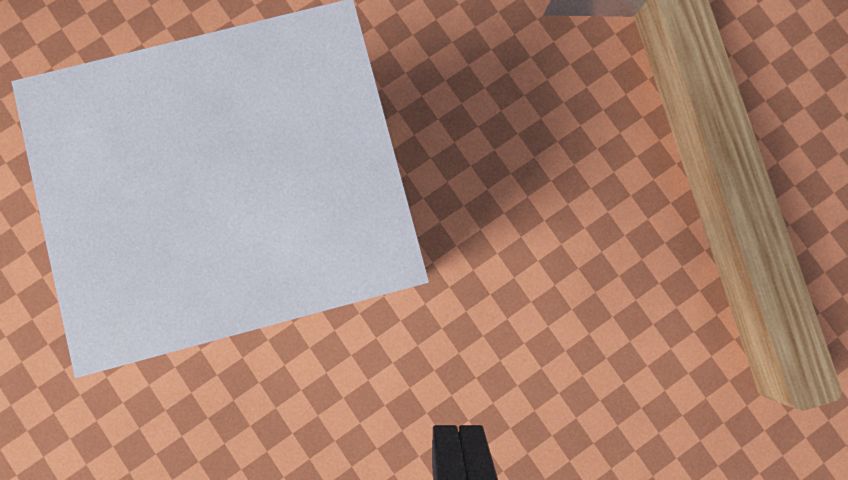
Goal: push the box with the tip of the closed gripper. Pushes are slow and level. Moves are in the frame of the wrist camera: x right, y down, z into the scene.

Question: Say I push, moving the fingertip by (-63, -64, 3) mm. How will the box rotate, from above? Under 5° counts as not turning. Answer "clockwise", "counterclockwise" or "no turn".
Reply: no turn
